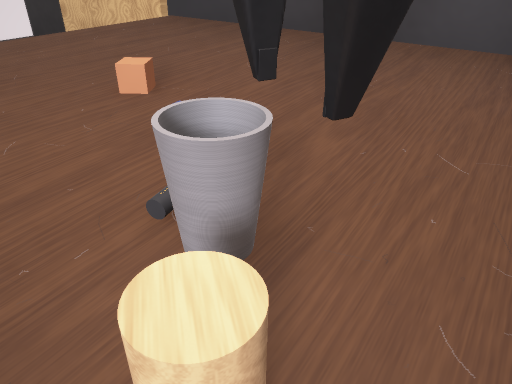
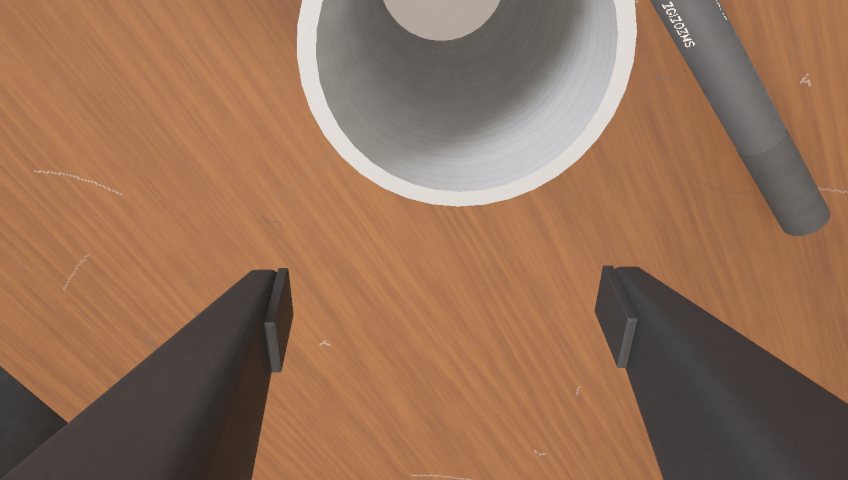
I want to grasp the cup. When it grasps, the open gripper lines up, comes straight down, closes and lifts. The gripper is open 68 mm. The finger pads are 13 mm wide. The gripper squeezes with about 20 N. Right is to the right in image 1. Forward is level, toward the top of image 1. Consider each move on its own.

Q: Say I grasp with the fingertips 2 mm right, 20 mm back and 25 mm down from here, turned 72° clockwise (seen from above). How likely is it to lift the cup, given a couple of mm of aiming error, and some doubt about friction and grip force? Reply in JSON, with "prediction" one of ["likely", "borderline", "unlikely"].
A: {"prediction": "unlikely"}

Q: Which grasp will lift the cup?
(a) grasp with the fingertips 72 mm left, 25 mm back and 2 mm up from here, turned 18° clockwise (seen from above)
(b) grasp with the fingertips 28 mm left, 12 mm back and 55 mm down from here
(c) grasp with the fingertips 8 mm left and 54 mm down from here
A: (b)

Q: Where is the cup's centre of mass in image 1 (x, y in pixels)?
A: (216, 188)

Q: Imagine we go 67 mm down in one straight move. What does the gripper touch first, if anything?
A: Nothing

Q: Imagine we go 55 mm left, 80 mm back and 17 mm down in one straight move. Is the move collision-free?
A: No.
